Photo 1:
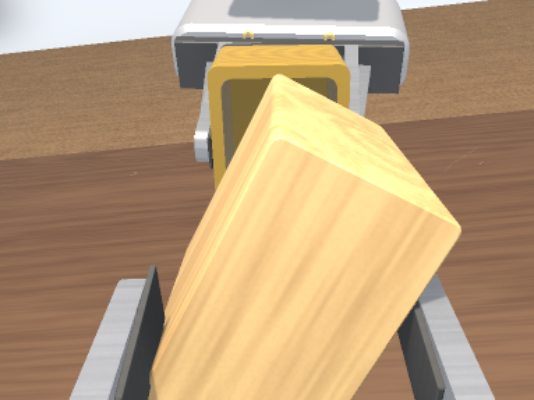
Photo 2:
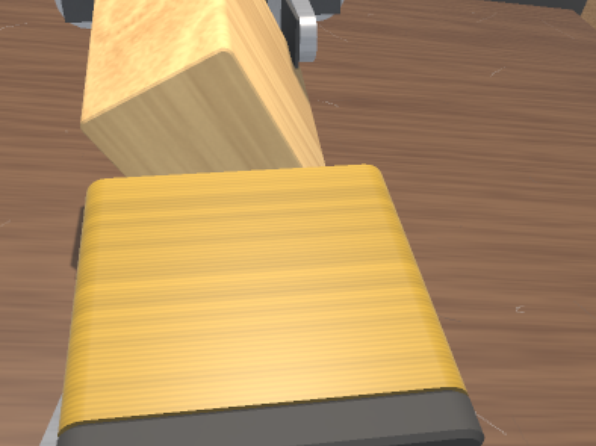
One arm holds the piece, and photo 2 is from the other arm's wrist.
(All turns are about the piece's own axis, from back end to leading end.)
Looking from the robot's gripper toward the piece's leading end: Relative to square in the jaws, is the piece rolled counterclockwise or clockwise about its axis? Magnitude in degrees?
28 degrees clockwise
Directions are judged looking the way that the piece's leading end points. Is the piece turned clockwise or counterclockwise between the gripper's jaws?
Clockwise
